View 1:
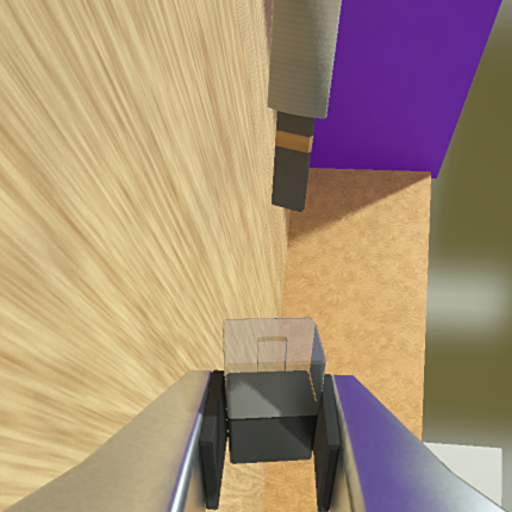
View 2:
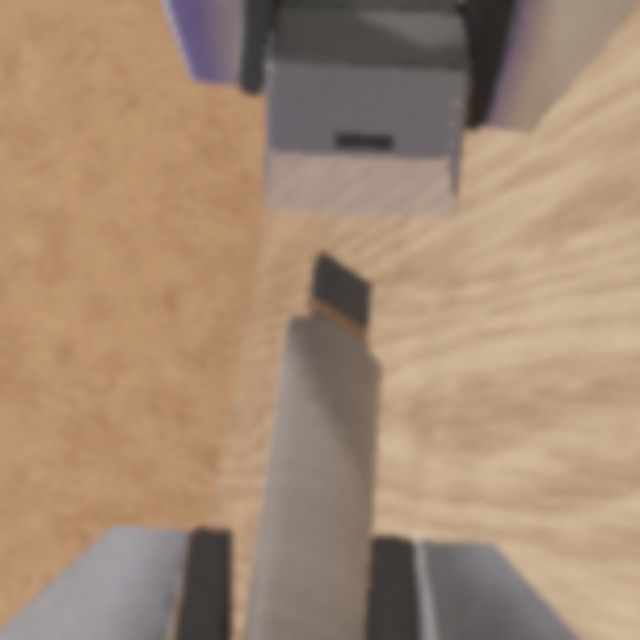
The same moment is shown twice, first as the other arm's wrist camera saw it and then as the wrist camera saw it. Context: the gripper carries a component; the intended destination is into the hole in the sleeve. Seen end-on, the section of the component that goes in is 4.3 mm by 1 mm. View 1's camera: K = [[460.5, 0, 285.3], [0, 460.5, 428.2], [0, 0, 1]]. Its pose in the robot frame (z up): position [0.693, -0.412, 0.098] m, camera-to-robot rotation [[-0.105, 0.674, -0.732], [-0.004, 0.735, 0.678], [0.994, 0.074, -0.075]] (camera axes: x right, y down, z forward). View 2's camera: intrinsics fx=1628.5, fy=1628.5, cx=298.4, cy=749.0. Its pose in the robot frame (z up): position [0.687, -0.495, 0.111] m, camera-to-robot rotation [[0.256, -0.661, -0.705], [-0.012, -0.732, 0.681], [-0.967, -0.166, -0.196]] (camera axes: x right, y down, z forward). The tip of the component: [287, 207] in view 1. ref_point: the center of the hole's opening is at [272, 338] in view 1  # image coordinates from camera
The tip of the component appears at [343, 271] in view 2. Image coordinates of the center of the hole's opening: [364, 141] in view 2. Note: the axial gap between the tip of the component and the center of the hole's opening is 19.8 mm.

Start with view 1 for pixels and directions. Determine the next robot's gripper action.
Tilt the component's back end 2° to the left, pivoting on its tip. Roll it 31° anticlockwise, as seen from its back end. Move the component 1.3 mm to the left and 1.4 mm nearer to the camera. Then guide it straight in.
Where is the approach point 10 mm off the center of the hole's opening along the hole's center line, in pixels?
[274, 281]
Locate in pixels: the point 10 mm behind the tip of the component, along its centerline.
[295, 116]
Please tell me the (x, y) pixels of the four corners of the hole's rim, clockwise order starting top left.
[257, 336], [286, 336], [287, 340], [258, 341]
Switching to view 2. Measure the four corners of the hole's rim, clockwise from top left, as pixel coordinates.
[334, 132], [394, 135], [392, 151], [334, 148]
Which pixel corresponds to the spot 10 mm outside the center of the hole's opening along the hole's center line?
[364, 195]
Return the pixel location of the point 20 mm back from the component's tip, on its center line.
[327, 429]
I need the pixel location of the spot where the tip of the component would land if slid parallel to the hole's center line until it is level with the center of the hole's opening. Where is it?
[344, 156]
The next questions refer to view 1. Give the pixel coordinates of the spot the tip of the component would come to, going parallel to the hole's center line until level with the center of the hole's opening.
[280, 333]
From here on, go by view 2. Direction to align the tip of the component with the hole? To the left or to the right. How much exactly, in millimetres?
1.5 mm right
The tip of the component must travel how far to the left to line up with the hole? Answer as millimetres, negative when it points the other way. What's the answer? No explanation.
-1.5
